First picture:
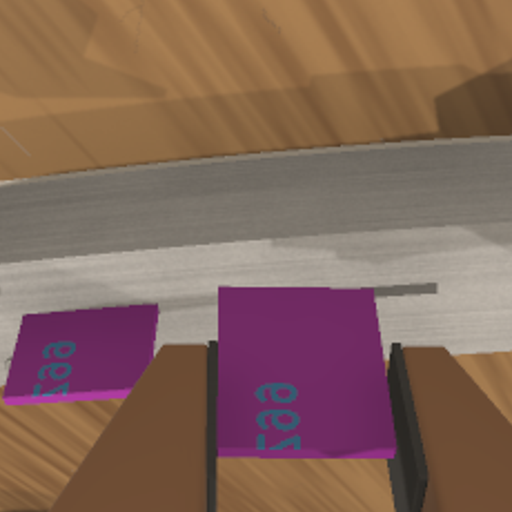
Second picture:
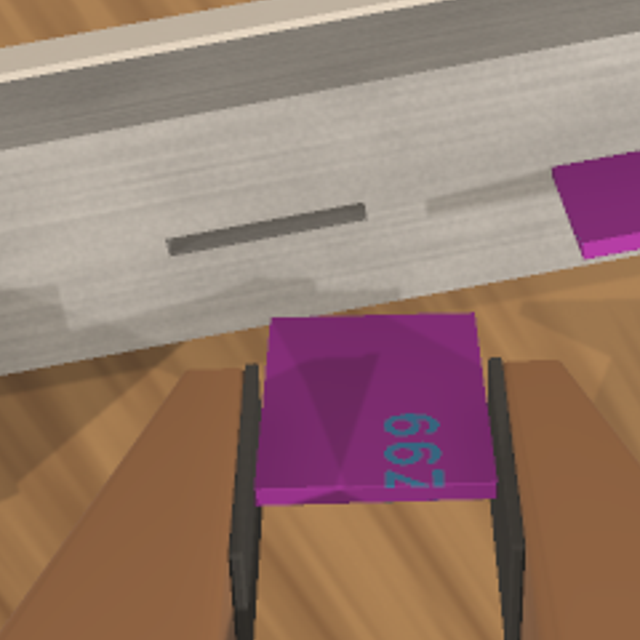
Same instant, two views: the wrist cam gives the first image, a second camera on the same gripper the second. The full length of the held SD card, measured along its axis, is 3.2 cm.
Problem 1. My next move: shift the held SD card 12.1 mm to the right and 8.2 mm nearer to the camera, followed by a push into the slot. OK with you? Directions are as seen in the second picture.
Not yet. That move goes the wrong way. Swing the held SD card's tail end 2.7° to the right, pivoting on its leading end. Roll it 9.1° anticlockwise, as seen from its tail end. Shift the held SD card 12.1 mm to the left and 8.2 mm nearer to the camera. Then push it straight in.
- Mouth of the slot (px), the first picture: (365, 292)
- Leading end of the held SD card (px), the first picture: (295, 291)
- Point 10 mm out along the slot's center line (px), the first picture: (368, 335)
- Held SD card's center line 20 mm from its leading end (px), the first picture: (302, 387)
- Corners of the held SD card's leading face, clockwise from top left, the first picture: (217, 285), (373, 287), (371, 297), (217, 295)
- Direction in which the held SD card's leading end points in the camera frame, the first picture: [0.00, -0.74, 0.67]
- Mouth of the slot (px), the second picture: (266, 229)
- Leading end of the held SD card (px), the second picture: (373, 321)
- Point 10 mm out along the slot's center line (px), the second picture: (266, 270)
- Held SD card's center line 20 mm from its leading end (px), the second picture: (374, 422)
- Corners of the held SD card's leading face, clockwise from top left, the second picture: (270, 316), (474, 311), (474, 326), (271, 331)
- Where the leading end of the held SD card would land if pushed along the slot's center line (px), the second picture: (368, 282)
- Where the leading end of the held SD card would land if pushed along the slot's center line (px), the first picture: (295, 252)
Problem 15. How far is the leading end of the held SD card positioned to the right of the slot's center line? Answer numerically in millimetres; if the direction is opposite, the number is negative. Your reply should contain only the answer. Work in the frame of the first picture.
-11.2
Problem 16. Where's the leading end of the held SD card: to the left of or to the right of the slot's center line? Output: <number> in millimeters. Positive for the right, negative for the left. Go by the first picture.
-11.2
